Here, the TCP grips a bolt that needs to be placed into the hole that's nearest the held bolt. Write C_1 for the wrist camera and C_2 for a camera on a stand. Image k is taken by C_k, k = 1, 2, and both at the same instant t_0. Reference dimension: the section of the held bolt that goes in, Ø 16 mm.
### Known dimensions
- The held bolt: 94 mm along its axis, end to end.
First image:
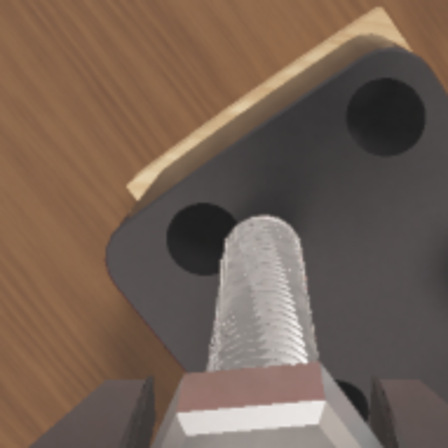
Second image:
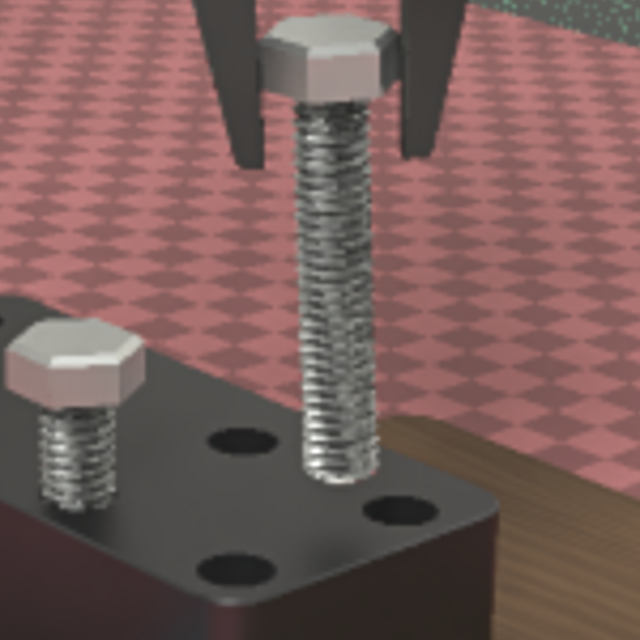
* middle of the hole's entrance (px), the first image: (203, 239)
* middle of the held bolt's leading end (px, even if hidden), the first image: (262, 252)
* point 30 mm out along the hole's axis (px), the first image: (185, 287)
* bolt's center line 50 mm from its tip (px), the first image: (262, 349)
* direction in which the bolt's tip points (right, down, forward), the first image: [0.00, -0.46, 0.89]
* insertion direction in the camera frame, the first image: [0.05, -0.47, 0.88]
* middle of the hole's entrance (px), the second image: (400, 510)
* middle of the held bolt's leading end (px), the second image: (340, 469)
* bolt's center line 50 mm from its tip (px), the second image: (334, 245)
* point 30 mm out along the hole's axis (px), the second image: (405, 380)
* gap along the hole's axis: 10.2 mm
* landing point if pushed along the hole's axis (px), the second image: (339, 513)
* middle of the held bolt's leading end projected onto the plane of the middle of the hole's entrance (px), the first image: (265, 237)

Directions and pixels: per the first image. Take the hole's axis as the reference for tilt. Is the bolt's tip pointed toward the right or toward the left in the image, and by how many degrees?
Toward the left, 3°

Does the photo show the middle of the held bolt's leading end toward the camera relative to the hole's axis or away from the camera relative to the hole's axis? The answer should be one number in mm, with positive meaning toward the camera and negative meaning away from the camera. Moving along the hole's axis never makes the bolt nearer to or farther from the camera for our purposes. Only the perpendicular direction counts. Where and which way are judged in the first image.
4.3

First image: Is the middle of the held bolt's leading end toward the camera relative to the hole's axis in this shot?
yes

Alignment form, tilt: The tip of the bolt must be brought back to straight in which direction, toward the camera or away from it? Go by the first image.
The tip must be brought back 2° toward the camera.
